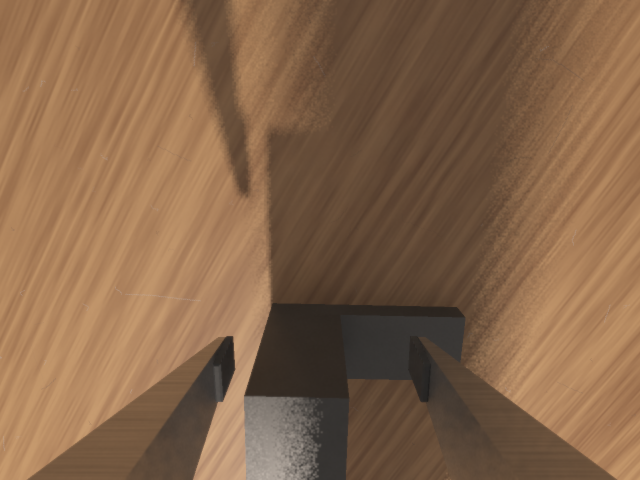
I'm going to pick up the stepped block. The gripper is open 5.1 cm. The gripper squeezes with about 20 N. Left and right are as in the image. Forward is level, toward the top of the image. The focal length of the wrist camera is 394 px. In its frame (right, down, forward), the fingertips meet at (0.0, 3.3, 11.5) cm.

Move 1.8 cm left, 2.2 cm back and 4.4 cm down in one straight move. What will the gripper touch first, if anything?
The stepped block
